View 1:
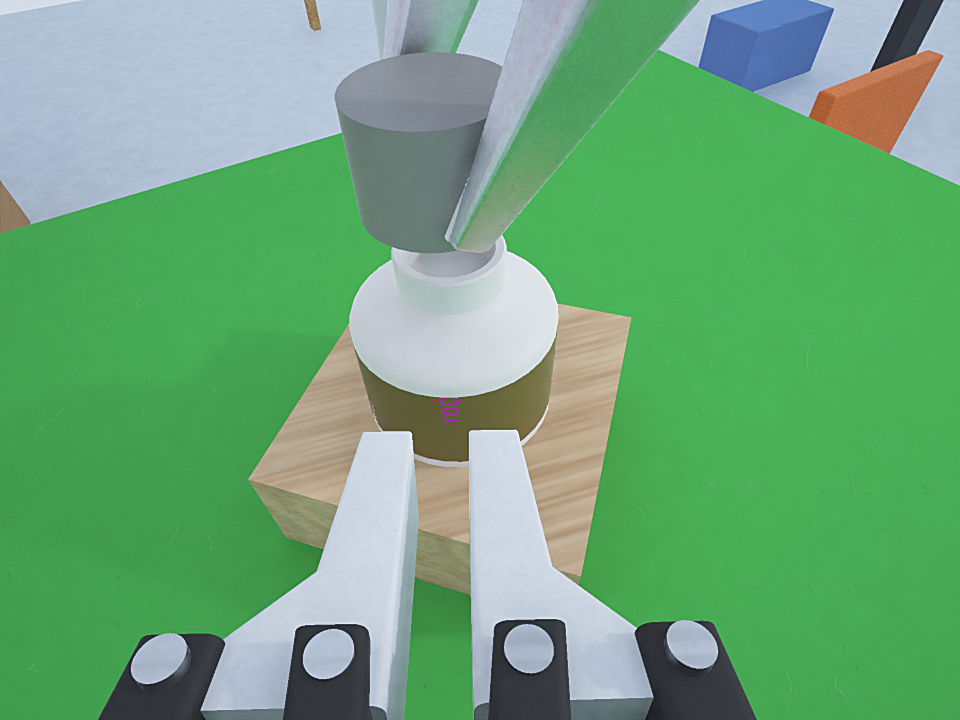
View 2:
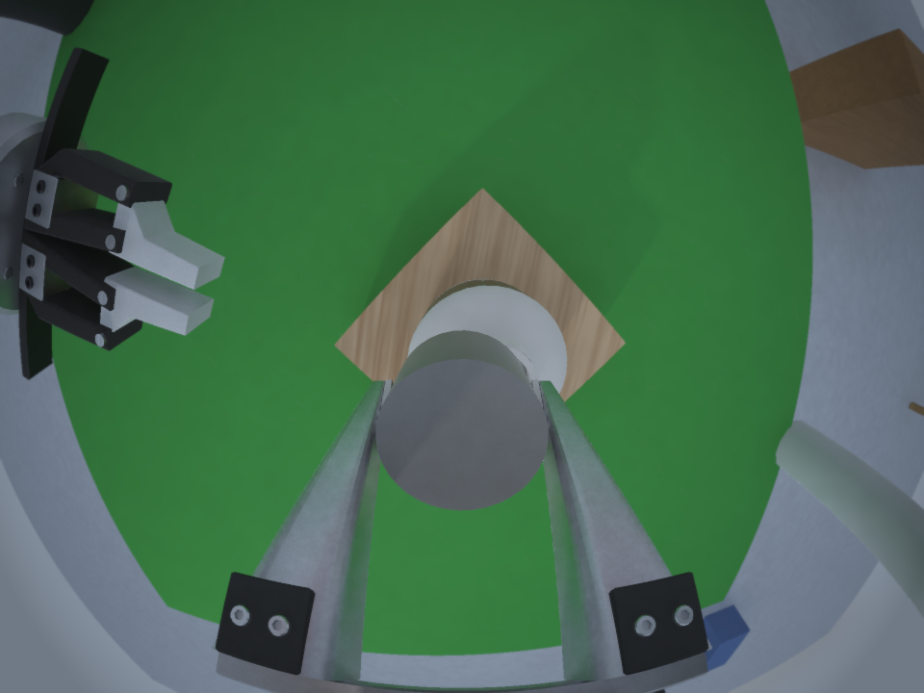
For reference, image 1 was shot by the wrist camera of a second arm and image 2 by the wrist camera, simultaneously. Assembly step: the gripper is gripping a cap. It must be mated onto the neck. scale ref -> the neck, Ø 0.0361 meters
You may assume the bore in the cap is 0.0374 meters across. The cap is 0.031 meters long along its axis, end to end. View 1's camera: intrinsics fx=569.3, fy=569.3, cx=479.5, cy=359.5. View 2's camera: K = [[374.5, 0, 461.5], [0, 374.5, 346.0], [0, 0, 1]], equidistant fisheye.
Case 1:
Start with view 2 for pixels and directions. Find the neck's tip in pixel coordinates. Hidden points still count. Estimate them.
[493, 389]
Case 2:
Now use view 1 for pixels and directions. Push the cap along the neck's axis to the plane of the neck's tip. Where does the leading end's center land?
[443, 275]
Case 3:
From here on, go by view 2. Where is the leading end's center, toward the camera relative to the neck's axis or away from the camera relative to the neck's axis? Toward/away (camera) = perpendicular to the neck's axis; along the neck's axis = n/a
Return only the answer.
toward
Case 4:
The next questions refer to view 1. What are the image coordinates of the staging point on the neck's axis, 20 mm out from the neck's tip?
[444, 190]
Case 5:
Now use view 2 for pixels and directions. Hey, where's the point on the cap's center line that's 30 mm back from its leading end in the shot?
[462, 441]
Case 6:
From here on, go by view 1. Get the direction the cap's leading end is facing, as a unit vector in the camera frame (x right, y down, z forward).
[0.03, 0.66, 0.75]
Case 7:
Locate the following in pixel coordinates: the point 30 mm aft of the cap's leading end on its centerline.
[426, 91]
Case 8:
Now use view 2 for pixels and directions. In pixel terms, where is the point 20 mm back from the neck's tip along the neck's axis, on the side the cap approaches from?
[497, 410]
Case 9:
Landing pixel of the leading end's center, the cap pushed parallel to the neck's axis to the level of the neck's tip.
[462, 371]
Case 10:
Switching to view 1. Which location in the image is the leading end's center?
[437, 206]
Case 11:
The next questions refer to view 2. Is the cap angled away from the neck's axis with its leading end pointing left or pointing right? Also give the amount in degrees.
0°
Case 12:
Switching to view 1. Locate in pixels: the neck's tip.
[448, 246]
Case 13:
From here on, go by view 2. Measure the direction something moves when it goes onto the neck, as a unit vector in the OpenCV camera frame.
[0.00, -0.24, 0.97]
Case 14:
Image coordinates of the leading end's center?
[462, 394]
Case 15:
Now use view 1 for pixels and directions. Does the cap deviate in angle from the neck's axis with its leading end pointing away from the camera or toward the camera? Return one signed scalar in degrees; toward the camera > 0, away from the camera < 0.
0
